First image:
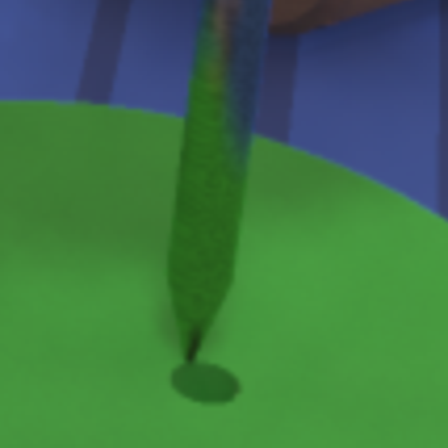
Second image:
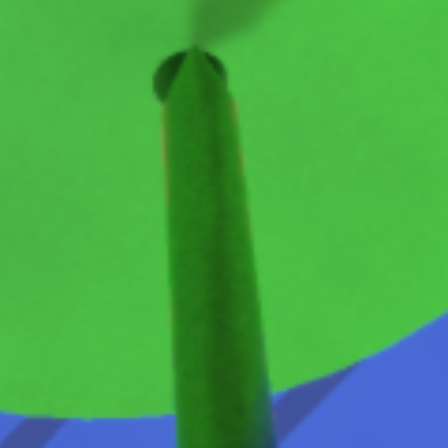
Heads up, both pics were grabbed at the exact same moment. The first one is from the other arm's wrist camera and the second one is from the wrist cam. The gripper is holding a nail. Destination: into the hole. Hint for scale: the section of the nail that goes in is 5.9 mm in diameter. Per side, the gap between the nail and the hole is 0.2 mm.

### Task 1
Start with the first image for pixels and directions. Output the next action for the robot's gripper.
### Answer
Tilt the nail's tail end 3° to the right and 2° nearer to the camera, pivoting on its tip. Move the nail 1.8 mm to the right and 2.7 mm nearer to the camera. Then guide it straight in.
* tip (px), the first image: (188, 360)
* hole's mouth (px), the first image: (205, 383)
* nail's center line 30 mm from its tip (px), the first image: (227, 62)
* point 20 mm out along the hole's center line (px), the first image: (243, 194)
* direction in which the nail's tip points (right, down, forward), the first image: [-0.01, 0.87, 0.50]
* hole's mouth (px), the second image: (190, 81)
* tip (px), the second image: (194, 50)
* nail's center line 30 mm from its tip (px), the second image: (215, 306)
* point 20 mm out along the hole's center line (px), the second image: (207, 256)
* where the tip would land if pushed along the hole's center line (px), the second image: (194, 49)
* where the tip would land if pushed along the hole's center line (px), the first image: (188, 361)
